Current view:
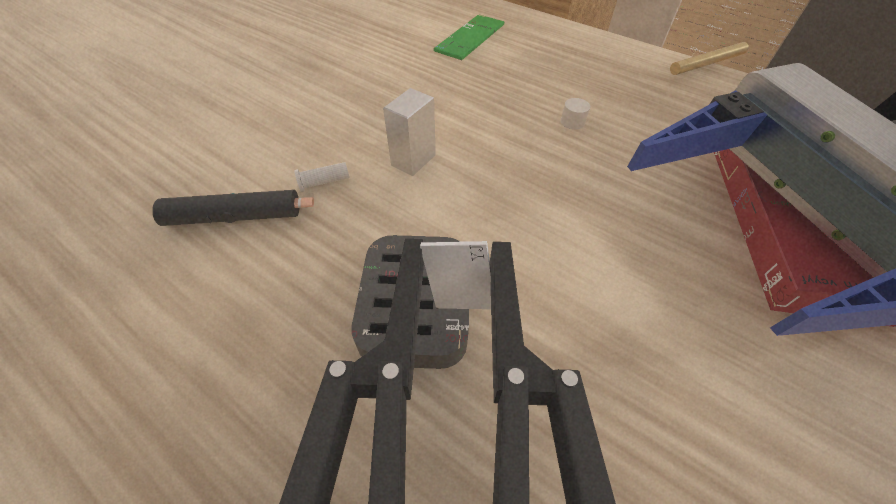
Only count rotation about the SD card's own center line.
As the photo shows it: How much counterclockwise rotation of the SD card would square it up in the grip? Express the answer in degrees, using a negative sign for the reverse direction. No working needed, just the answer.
9
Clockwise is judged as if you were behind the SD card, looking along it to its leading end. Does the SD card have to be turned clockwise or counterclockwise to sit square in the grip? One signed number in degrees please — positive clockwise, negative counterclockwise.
-9
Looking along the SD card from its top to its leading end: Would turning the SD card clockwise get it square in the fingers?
No
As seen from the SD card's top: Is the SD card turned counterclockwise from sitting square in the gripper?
No
